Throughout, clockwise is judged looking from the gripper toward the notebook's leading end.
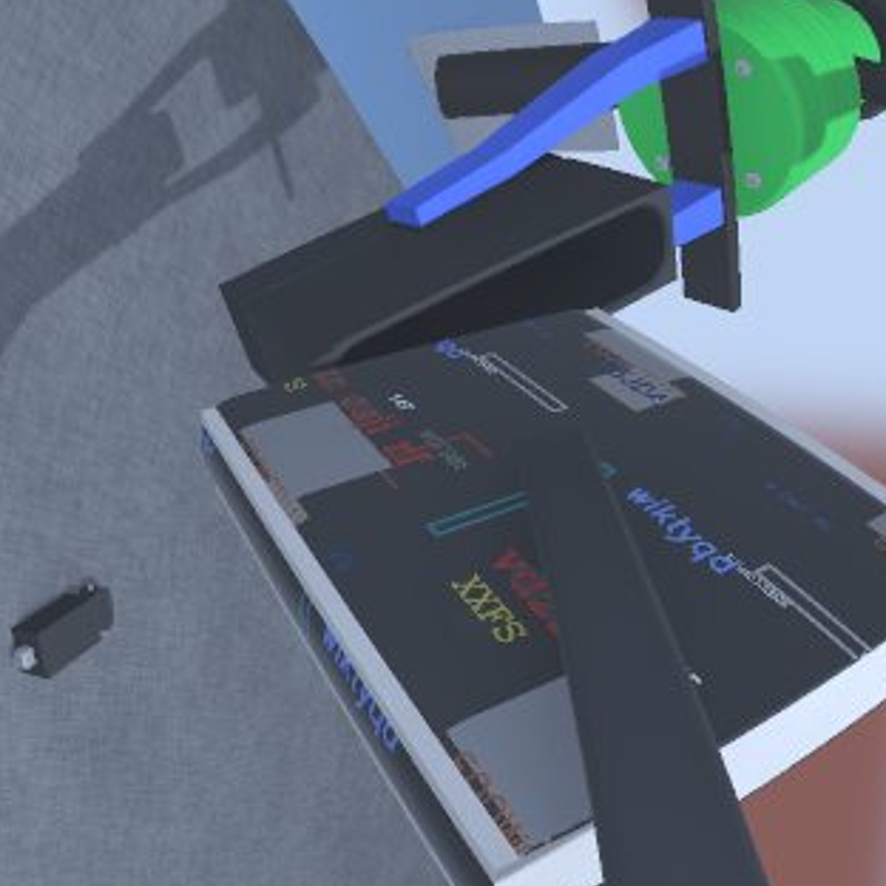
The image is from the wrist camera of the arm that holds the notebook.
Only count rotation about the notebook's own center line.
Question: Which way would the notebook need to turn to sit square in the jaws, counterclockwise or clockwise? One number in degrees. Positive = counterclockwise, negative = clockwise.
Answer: +12
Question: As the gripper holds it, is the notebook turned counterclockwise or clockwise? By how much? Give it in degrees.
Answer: 12° clockwise
